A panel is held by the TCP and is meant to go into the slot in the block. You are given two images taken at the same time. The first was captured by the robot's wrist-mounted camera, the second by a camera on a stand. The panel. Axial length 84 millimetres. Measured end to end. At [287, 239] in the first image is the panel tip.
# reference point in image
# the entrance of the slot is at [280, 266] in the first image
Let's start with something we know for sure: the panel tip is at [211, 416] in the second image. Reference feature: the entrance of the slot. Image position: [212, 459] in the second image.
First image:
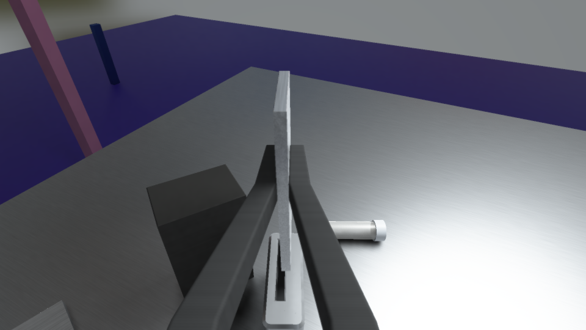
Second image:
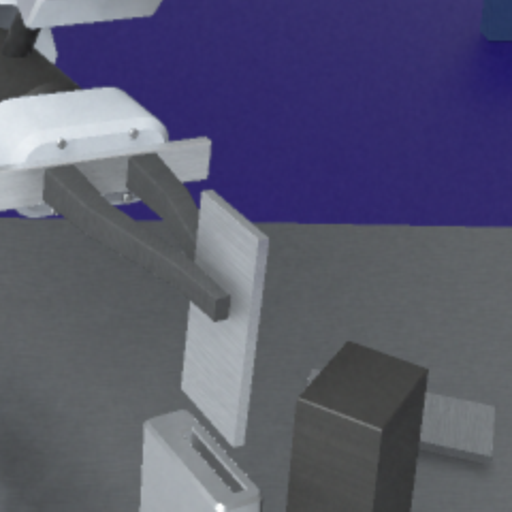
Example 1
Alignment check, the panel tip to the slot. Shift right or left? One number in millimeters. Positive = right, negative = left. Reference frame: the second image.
1.4
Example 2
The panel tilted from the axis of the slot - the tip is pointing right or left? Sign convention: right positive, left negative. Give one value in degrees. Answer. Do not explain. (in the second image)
-2
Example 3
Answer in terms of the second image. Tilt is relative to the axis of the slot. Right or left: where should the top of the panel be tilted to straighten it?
left
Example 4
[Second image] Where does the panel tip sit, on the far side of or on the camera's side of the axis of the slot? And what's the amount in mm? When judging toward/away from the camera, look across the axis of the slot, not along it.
camera's side, 3.6 mm
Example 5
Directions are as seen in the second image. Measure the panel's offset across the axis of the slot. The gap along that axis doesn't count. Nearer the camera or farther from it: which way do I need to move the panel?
Farther from it.
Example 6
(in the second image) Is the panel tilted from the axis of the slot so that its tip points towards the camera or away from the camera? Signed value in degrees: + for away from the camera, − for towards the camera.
0
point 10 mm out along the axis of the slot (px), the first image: [280, 256]
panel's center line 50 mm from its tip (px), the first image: [284, 163]
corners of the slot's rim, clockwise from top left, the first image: [278, 239], [285, 239], [284, 299], [274, 299]
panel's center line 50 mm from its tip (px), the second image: [224, 298]
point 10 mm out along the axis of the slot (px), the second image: [213, 436]
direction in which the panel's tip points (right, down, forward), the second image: [-0.06, 0.95, 0.32]
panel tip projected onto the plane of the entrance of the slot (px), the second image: [208, 464]
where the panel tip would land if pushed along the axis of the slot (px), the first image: [286, 263]
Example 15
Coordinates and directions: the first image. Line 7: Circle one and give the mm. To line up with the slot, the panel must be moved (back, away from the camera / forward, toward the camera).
Forward, toward the camera, 2.2 mm
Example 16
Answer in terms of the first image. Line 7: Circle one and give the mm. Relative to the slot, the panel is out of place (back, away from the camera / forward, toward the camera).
Back, away from the camera, 2.2 mm
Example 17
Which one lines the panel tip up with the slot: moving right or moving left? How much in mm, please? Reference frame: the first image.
left, 3.2 mm
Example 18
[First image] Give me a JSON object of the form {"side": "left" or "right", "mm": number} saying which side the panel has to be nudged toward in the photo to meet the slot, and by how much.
{"side": "left", "mm": 3.2}
